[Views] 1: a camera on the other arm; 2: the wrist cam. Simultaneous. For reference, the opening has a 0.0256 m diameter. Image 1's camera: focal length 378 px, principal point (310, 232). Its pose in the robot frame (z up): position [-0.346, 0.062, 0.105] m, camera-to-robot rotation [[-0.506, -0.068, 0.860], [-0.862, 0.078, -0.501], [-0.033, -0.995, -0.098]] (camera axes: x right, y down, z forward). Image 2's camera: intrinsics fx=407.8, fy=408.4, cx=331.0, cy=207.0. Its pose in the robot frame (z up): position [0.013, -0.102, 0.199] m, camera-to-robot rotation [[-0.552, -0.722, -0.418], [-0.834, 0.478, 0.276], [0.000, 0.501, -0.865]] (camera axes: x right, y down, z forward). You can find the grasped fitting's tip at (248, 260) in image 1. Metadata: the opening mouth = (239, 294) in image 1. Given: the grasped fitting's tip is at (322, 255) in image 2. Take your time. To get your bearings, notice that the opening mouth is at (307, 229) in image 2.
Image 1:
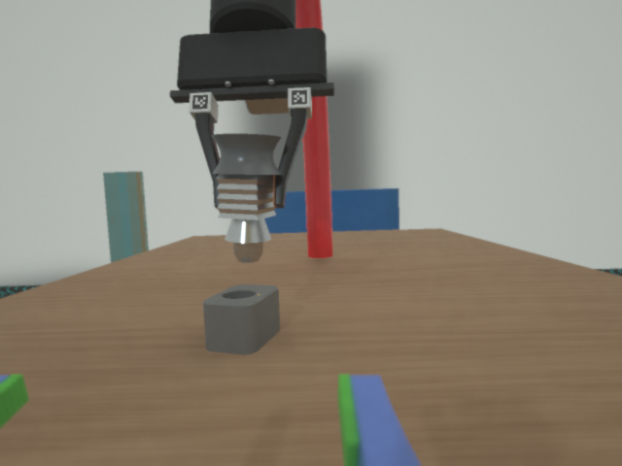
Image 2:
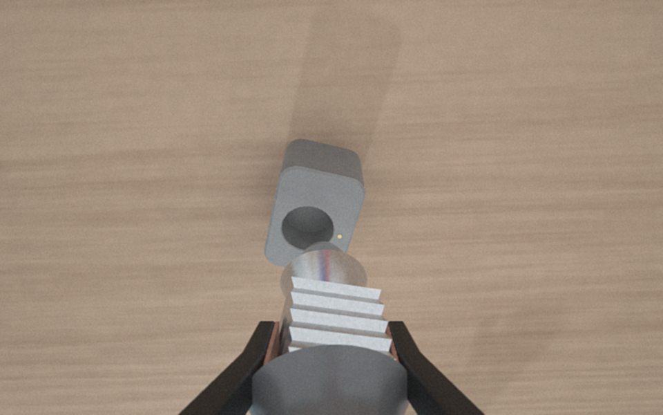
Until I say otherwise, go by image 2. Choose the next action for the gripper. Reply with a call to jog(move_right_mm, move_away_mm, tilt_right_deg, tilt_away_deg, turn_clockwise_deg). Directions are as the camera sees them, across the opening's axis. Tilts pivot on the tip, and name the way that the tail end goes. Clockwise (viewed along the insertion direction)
jog(-7.5, 3.7, -3, -3, 0)
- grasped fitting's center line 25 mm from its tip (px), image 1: (248, 228)
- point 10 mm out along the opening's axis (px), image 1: (238, 281)
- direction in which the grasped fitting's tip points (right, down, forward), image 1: [-0.02, 0.99, 0.16]
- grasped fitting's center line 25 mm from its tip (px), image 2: (324, 298)
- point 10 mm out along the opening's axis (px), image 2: (306, 241)
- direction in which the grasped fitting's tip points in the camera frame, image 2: [-0.05, -0.55, 0.83]
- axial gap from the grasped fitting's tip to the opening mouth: 25.5 mm
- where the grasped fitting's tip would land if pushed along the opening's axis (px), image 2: (323, 224)
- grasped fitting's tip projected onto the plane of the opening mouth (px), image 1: (250, 292)
